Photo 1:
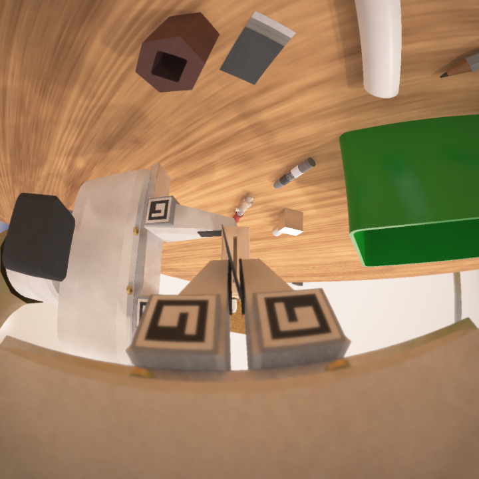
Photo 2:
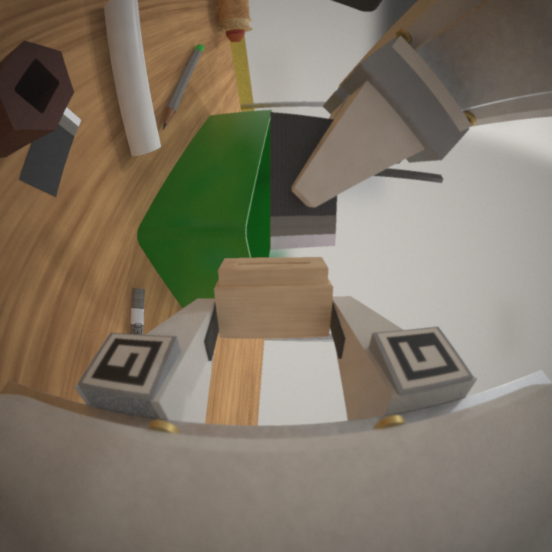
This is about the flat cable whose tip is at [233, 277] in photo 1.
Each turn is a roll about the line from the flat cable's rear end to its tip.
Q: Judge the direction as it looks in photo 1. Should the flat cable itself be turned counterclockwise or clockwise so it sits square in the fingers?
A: clockwise
